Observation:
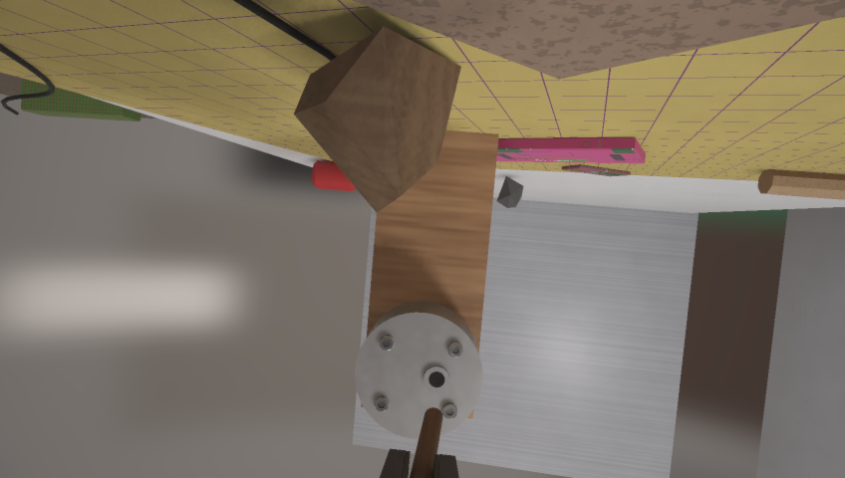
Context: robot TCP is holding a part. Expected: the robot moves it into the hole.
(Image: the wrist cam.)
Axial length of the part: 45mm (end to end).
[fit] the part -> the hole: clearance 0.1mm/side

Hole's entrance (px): (436, 379)
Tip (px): (433, 416)
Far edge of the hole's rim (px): (436, 387)
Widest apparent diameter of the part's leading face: 19 px
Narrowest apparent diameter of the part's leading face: 17 px
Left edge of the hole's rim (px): (428, 379)
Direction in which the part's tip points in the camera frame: [0.14, -0.16, 0.98]
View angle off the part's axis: 31°
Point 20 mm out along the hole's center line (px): (436, 397)
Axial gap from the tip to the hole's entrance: 32.0 mm
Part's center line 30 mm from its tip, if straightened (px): (431, 458)
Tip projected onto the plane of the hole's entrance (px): (435, 384)
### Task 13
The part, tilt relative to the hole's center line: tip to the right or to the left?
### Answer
Right
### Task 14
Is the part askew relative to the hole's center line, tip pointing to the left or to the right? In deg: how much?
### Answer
Right, 5°
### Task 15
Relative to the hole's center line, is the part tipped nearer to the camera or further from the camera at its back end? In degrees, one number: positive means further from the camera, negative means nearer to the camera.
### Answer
7
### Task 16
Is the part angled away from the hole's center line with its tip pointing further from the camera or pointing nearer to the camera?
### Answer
Nearer
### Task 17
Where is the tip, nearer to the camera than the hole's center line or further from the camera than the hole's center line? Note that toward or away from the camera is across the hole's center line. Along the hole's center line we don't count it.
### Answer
Further
